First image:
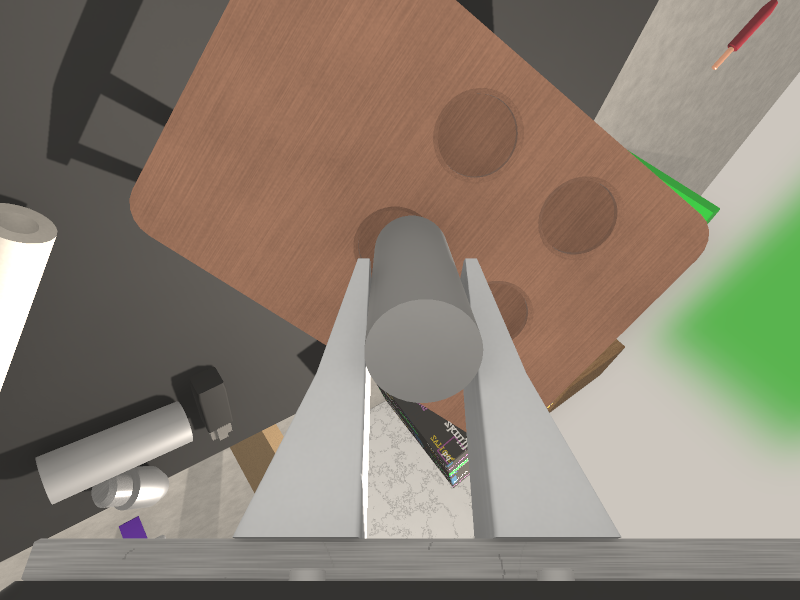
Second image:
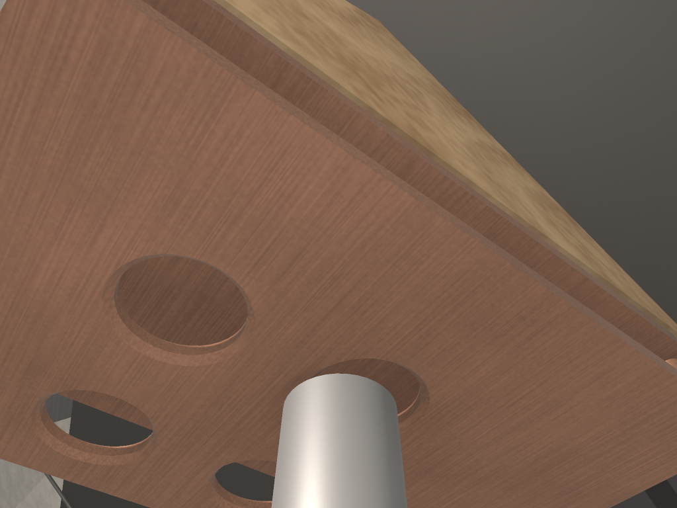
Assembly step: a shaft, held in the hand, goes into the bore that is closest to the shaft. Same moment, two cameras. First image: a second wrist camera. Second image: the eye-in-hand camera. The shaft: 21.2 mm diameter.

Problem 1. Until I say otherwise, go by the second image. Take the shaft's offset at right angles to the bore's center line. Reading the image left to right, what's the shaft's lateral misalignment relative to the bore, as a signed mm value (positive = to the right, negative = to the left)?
-5 mm
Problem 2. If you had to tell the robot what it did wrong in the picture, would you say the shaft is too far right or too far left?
I'd say it's too far left.
